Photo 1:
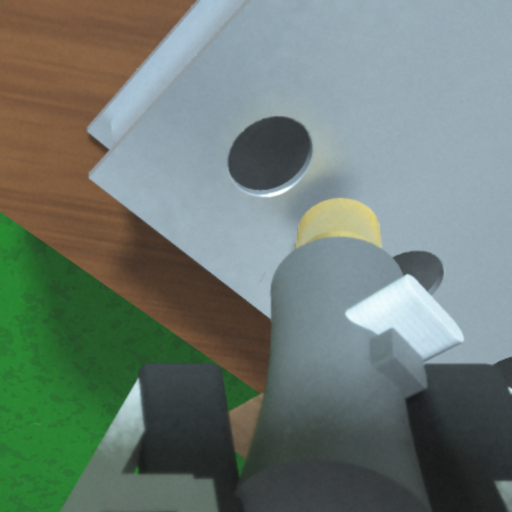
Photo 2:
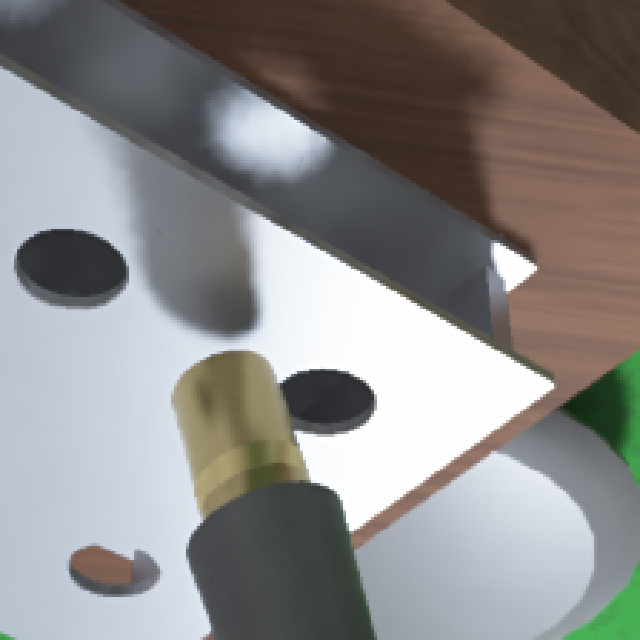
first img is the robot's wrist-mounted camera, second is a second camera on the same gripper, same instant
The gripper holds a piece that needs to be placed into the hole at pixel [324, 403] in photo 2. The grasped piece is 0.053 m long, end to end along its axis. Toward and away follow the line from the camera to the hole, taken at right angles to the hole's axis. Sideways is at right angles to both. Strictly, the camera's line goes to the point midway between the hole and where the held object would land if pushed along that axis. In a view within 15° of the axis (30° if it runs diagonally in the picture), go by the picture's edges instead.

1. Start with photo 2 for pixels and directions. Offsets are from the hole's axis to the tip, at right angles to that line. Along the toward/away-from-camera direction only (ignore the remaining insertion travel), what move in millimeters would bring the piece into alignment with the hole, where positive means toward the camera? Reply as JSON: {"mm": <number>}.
{"mm": -8.2}
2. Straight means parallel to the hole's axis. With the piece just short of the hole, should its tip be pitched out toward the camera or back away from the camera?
Back away from the camera
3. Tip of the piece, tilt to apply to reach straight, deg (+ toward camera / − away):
-1.9°
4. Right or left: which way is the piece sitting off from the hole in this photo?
left
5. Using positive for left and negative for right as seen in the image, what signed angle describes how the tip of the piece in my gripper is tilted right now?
18.8°
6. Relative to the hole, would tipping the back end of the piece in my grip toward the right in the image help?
No
